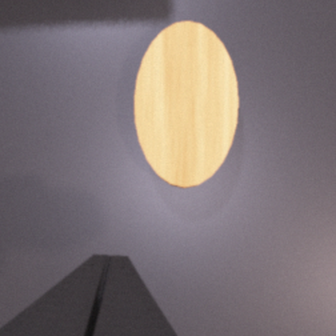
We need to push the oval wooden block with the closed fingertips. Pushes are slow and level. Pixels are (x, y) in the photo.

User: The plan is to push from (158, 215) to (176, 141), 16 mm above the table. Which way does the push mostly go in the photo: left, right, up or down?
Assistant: up

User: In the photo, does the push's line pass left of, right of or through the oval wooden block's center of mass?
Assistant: Through it

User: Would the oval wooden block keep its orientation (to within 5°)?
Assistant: Yes
